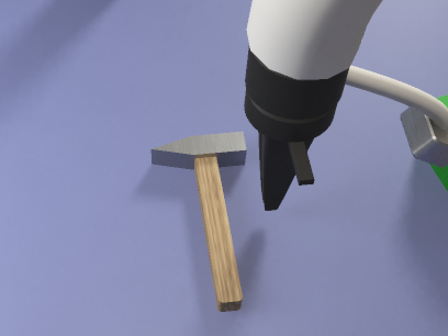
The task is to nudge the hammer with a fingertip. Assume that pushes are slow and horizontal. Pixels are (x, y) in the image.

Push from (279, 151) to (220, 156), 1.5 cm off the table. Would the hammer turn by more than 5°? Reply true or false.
false
